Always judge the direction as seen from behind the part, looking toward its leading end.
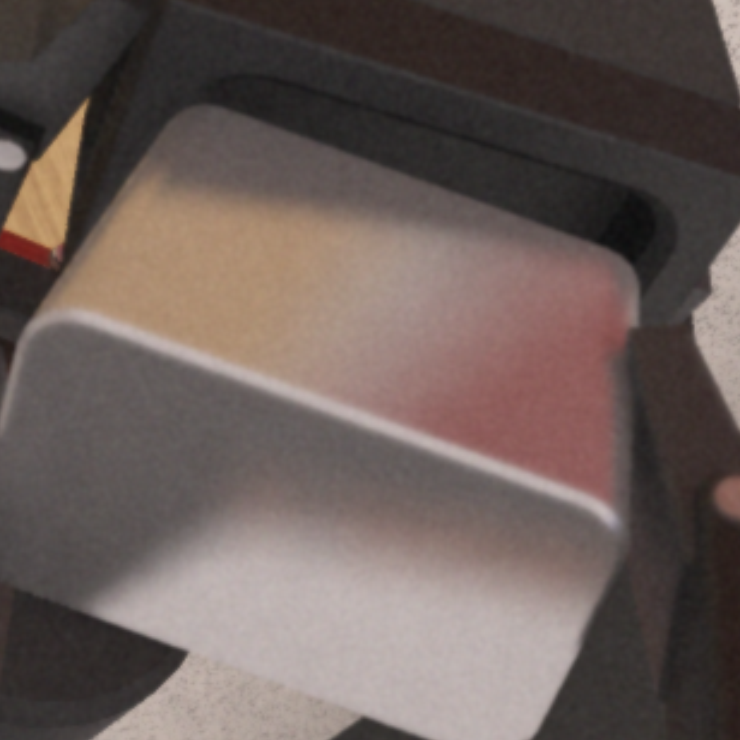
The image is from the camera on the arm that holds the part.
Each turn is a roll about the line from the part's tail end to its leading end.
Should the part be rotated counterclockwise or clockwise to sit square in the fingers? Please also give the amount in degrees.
counterclockwise, 19 degrees
